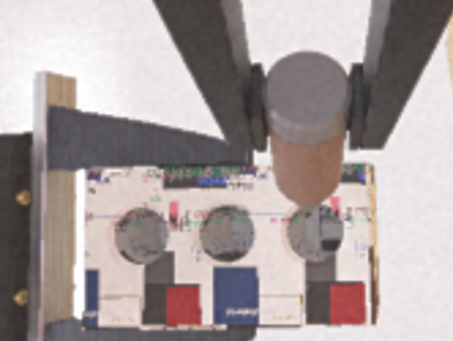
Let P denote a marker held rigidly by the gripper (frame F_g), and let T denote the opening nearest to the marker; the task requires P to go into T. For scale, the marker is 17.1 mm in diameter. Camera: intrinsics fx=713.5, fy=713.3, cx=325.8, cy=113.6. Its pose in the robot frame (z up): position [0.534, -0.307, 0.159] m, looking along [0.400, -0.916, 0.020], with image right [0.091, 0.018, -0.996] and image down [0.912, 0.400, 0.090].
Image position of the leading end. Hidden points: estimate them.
(307, 213)

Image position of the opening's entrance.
(314, 232)

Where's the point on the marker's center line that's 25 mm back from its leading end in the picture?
(307, 189)

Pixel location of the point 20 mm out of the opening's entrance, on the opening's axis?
(305, 235)

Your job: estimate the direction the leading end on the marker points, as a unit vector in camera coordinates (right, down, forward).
[-0.02, 0.39, 0.92]

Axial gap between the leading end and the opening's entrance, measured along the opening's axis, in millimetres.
Hard to tell when looking along the axis: roughly 0 to 17 mm. A side view would settle it.

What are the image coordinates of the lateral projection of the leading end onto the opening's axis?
(314, 232)

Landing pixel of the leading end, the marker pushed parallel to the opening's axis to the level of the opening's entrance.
(307, 213)

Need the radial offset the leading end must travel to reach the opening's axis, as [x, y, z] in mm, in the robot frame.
[4.8, 3.0, -1.6]

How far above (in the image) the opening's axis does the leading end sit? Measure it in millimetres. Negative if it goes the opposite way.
5.5

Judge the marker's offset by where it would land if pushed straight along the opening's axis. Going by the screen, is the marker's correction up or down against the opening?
The correction is down on the screen.

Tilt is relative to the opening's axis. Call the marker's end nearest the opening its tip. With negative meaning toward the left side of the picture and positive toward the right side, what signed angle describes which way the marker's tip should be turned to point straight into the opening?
+7°

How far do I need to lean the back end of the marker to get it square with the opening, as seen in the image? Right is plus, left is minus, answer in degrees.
-7°

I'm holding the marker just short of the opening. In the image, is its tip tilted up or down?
Down

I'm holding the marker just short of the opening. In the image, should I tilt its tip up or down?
Up

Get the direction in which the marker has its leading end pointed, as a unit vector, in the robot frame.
[0.72, -0.68, 0.08]

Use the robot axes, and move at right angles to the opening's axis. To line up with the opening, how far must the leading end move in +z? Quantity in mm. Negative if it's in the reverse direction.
-1.6

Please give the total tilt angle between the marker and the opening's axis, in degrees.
18
